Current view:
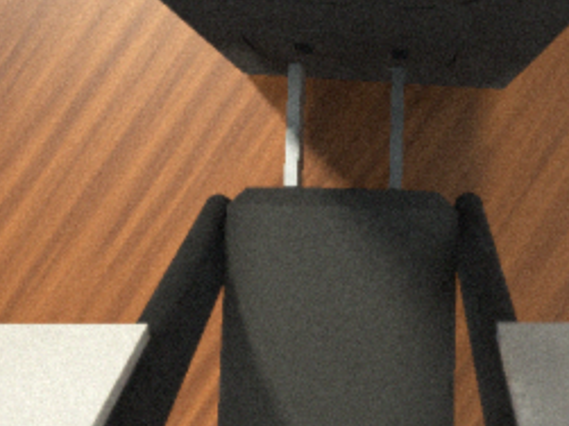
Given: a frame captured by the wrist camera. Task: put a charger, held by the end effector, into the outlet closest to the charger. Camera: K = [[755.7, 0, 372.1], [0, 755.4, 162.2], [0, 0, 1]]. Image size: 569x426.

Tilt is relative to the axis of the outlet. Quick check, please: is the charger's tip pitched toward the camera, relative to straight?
No

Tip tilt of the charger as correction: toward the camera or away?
As correction, the tip should be tilted 2° toward the camera.

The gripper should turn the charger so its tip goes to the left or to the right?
So the tip goes to the right.

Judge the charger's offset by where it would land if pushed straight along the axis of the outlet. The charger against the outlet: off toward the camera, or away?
toward the camera

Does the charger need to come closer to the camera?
No.
